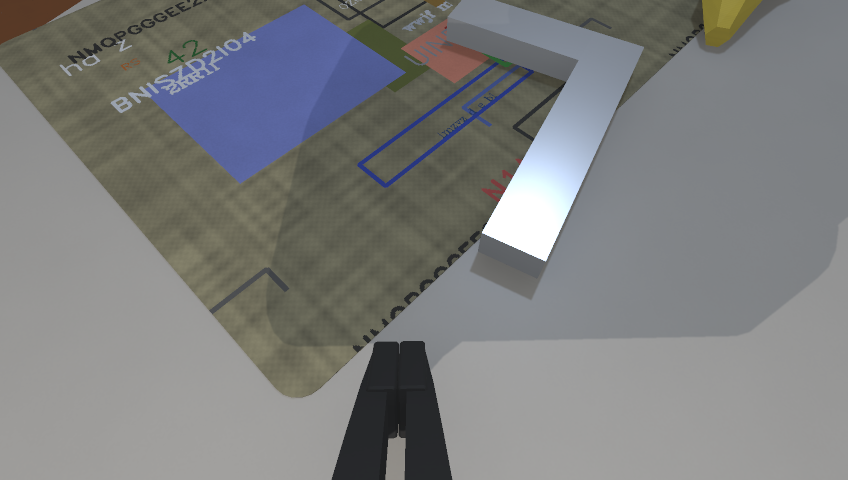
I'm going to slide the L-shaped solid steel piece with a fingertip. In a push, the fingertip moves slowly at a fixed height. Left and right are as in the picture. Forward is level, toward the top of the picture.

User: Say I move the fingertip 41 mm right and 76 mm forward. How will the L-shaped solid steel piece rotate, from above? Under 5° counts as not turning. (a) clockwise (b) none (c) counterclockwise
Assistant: b

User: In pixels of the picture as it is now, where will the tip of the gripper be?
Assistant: [519, 152]

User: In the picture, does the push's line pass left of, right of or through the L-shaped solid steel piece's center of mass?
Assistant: Through it
